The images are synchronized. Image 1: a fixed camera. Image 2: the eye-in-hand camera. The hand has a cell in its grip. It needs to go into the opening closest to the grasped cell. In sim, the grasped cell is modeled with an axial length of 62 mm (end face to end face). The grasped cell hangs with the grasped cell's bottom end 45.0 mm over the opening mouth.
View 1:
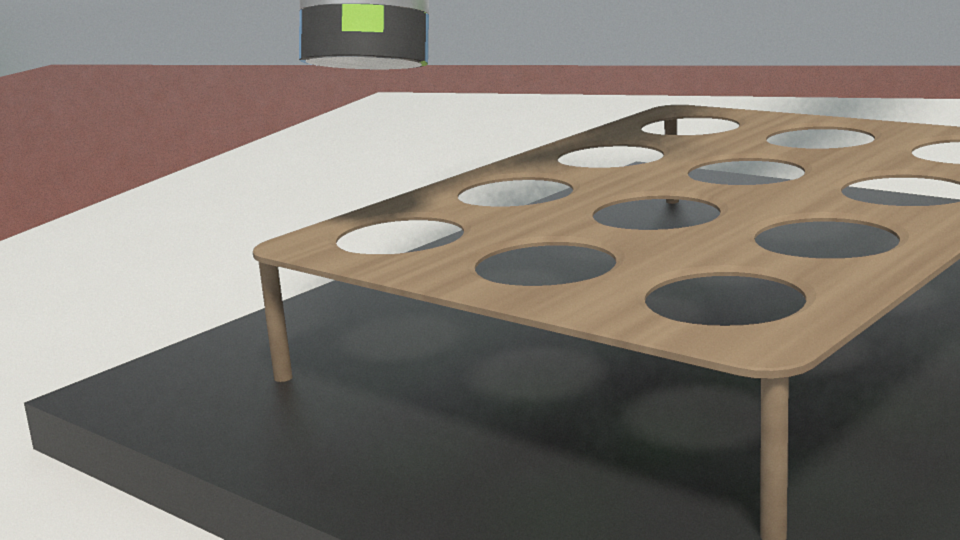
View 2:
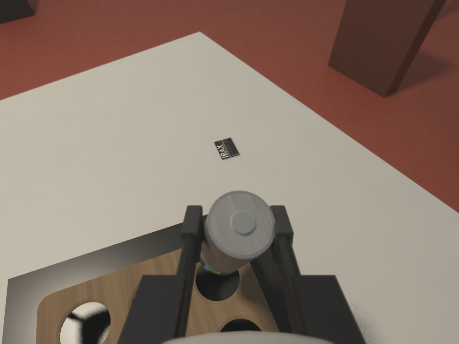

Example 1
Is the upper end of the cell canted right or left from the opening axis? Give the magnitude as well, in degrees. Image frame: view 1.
6.4 degrees right
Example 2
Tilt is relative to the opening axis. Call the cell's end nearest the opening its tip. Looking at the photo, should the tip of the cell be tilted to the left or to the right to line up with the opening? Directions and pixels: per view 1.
To the right.
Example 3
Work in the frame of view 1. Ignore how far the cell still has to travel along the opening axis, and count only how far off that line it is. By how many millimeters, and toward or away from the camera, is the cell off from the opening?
2 mm away from the camera.
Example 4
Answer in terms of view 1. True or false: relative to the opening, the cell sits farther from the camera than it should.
True
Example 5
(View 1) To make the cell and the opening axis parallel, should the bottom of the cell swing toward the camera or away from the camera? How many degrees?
14.2 degrees away
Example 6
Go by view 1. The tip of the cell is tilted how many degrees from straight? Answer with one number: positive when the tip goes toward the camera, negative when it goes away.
+14.2°
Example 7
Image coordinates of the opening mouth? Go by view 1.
(399, 231)
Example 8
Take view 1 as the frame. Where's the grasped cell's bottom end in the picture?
(363, 63)
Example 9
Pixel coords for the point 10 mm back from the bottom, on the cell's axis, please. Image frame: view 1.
(364, 24)
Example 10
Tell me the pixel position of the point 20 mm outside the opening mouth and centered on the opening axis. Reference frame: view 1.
(392, 158)
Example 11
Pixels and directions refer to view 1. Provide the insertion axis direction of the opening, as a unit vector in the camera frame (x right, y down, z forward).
[0.07, 0.95, 0.32]
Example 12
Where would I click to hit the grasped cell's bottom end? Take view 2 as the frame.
(221, 249)
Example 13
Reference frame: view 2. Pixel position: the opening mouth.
(217, 277)
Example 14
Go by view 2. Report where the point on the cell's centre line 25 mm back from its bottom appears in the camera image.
(228, 240)
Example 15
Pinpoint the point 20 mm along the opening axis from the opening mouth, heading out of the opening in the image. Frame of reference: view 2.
(216, 268)
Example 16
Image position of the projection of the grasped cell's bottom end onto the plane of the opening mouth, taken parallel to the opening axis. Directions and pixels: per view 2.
(223, 272)
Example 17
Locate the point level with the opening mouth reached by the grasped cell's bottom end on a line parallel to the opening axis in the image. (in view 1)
(380, 231)
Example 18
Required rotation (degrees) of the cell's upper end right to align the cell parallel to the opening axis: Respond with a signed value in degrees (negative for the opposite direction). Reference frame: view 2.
-9.3
